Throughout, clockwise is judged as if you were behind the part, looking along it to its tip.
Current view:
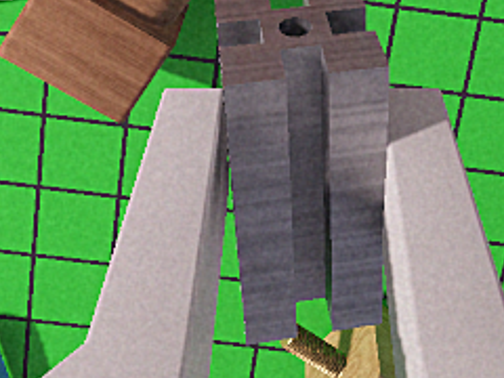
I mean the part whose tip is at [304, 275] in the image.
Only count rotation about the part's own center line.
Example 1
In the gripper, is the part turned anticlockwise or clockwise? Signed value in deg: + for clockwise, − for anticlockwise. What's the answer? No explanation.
-8.8
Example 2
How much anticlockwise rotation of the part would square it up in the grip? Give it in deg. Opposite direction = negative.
-8.8
